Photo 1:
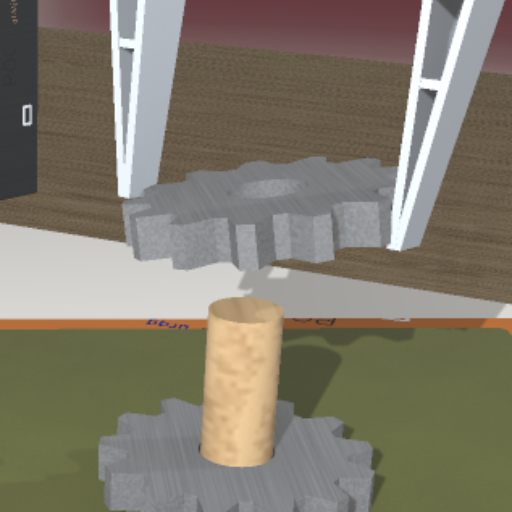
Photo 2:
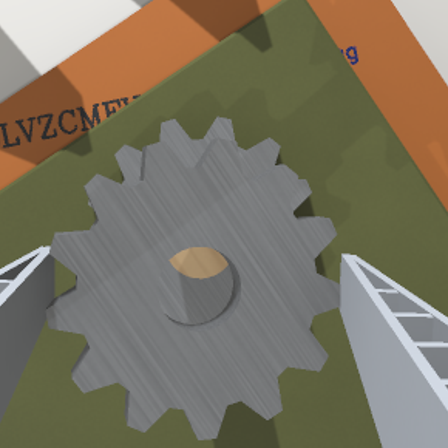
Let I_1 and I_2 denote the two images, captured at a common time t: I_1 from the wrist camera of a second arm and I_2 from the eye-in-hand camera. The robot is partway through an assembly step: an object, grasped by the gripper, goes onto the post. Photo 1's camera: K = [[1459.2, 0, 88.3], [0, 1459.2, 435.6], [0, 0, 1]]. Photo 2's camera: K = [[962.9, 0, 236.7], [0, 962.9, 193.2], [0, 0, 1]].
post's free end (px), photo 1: [246, 310]
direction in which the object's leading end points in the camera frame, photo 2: [-0.19, -0.02, 0.98]
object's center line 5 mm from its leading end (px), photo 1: [268, 203]
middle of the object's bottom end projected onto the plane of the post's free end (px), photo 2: [194, 275]
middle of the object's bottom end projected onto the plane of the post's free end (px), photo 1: [265, 301]
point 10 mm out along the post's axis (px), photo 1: [249, 258]
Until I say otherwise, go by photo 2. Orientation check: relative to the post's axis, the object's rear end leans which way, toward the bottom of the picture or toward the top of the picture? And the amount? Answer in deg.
0°
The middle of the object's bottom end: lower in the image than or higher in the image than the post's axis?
lower
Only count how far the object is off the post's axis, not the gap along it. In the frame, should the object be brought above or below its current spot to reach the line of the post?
Above
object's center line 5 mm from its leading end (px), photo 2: [197, 287]
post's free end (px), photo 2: [200, 243]
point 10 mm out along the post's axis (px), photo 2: [199, 247]
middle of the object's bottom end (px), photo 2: [193, 283]
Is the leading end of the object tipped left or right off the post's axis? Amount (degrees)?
left, 9°
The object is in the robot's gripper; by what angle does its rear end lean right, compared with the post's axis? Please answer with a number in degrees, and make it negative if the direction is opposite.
9
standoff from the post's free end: 13.7 mm
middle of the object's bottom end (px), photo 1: [270, 230]
